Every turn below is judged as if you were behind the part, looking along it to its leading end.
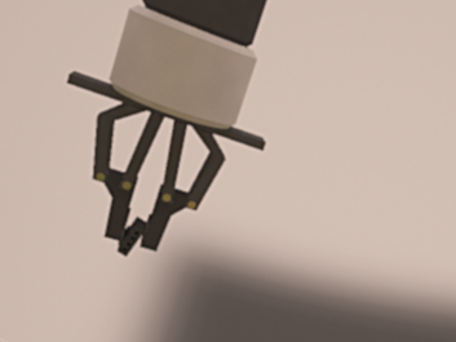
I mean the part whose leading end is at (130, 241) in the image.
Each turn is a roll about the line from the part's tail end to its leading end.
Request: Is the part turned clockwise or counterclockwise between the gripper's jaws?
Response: Counterclockwise

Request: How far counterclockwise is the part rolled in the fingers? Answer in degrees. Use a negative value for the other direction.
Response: +17
